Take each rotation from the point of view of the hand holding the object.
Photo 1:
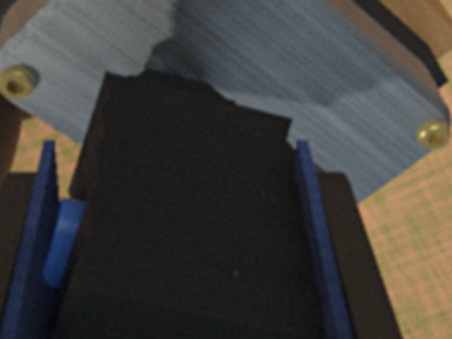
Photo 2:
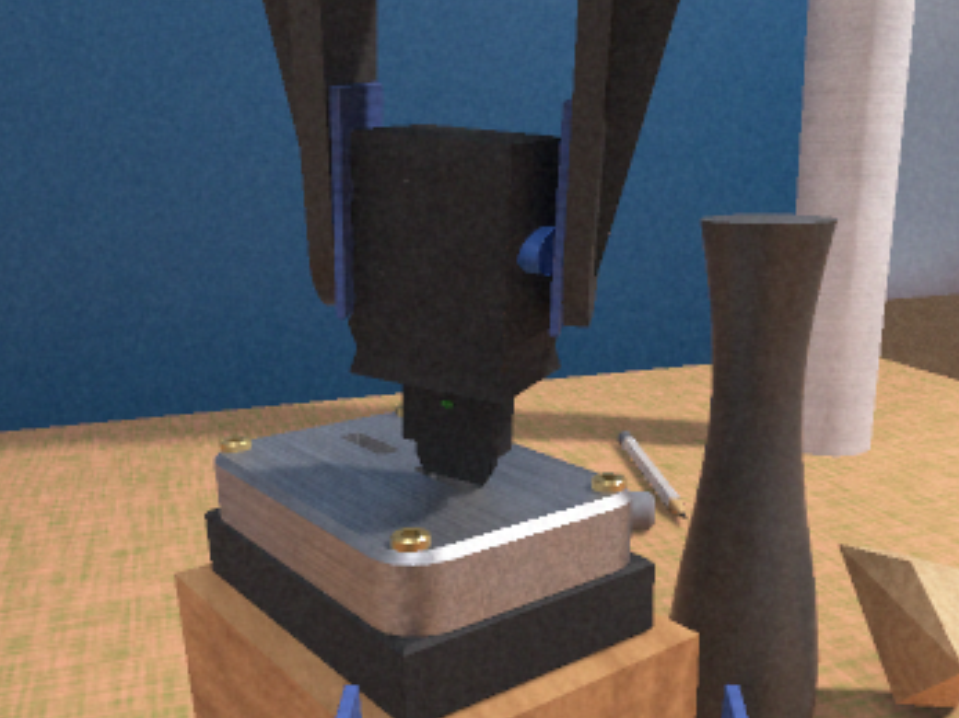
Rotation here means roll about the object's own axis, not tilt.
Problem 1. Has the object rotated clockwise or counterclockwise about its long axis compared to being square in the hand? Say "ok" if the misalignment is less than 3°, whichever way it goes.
Clockwise
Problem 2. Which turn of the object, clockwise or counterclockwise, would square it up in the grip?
Counterclockwise
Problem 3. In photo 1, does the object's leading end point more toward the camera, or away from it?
Away
